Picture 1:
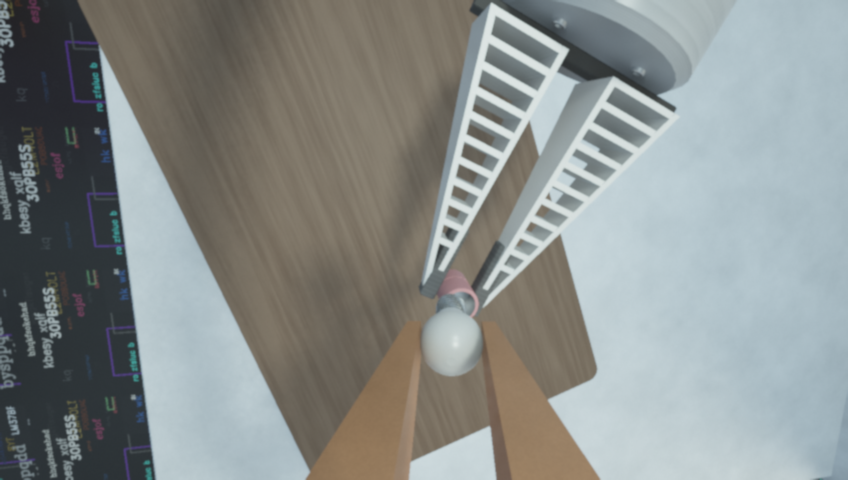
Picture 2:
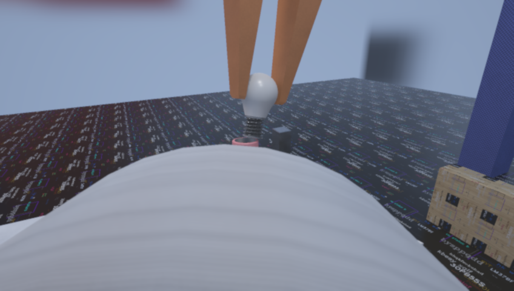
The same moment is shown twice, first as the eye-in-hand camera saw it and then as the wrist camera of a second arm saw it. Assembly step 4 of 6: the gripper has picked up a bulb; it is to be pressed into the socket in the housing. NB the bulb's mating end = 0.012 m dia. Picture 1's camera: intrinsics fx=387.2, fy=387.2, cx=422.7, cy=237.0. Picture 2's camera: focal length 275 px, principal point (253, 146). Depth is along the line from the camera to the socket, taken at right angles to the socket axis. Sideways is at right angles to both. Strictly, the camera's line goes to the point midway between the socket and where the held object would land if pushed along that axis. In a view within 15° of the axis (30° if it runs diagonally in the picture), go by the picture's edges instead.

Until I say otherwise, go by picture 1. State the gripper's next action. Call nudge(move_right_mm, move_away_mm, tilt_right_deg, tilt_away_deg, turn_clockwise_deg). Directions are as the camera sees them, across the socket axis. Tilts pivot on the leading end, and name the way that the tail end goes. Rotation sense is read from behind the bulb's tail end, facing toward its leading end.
nudge(3.6, 2.3, 10, 1, 0)
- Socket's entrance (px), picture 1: (460, 305)
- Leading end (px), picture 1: (450, 306)
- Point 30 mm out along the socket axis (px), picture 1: (478, 344)
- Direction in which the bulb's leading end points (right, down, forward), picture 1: [0.06, -0.31, 0.95]
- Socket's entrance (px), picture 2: (245, 140)
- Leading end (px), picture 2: (252, 137)
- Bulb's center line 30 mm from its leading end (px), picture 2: (259, 84)
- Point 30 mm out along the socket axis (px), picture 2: (245, 86)
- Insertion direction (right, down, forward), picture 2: [0.00, 0.96, 0.26]
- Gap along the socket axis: 1.4 mm
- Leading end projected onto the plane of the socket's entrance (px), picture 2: (252, 139)
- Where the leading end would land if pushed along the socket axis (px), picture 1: (450, 304)
